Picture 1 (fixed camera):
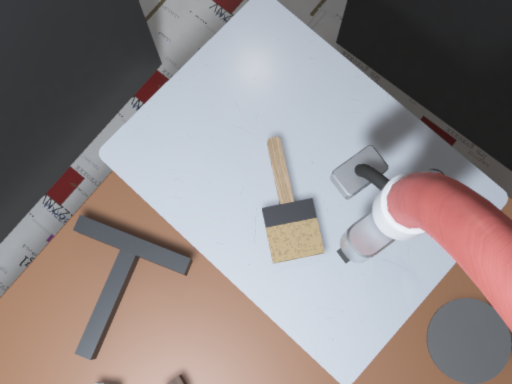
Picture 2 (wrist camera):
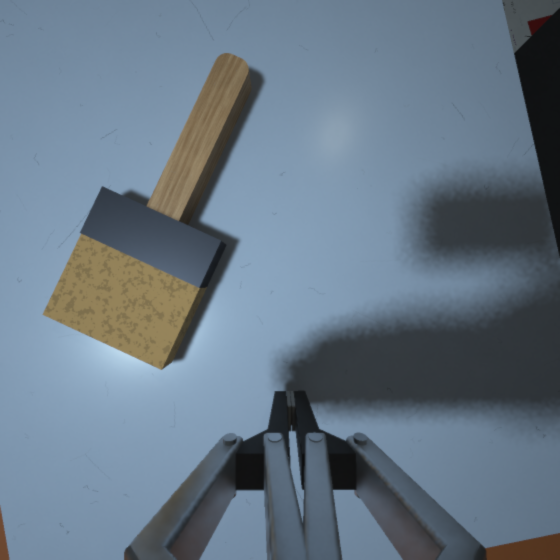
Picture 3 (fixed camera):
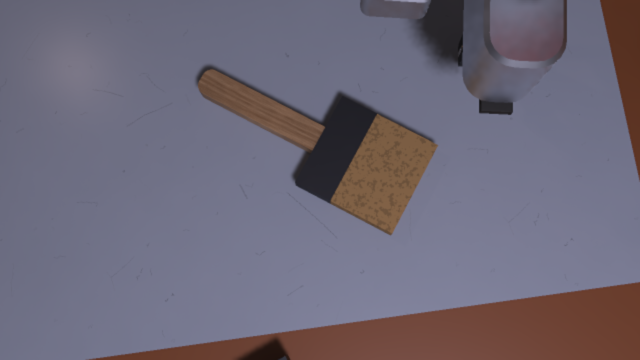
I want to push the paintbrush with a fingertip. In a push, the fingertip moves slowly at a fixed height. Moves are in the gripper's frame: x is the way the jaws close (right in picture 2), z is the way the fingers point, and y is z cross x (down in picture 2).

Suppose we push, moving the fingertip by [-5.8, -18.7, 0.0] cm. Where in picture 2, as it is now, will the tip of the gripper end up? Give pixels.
[177, 45]

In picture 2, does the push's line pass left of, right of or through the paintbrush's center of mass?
Right of it

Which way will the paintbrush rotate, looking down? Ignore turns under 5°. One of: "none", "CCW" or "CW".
CCW
